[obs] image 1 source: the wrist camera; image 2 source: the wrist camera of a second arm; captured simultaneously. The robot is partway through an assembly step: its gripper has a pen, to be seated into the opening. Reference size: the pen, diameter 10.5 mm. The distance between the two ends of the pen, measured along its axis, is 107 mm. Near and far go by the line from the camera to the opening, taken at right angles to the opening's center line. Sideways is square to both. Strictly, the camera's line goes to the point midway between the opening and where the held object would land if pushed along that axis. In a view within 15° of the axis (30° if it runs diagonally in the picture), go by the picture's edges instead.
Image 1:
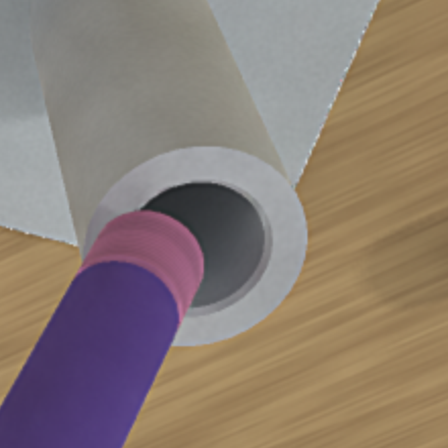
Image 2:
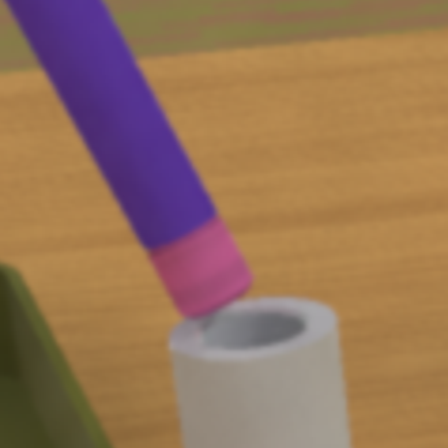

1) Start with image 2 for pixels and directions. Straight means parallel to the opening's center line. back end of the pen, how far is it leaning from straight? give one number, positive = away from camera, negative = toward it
+8°

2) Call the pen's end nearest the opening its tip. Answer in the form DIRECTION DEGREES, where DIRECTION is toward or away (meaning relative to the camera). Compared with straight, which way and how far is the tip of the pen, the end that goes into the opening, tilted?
toward 8

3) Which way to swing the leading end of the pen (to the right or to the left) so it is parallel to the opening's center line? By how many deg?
left, 21°

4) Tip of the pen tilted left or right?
Right

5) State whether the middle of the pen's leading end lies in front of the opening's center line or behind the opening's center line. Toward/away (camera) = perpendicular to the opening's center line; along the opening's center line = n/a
behind

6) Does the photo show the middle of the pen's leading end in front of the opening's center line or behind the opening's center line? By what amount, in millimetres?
behind, 3.0 mm

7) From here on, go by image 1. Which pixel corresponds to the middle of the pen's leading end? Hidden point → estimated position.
[150, 255]

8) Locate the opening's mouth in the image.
[194, 249]

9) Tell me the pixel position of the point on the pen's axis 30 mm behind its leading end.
[60, 428]

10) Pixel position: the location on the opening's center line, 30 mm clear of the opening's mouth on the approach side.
[250, 412]

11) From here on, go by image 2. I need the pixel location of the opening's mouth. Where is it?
[253, 327]

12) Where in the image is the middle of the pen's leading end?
[220, 302]

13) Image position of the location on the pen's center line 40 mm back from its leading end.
[67, 24]

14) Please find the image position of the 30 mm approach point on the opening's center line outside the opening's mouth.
[224, 103]

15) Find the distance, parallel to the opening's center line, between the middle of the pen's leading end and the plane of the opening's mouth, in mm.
2.9 mm

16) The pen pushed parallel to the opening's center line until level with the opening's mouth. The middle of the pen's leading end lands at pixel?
[223, 323]

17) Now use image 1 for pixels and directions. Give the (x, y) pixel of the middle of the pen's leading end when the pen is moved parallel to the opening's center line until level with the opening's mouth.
[146, 241]

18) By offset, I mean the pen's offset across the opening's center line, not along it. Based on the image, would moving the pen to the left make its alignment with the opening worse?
Yes

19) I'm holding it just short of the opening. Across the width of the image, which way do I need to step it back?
To the right.
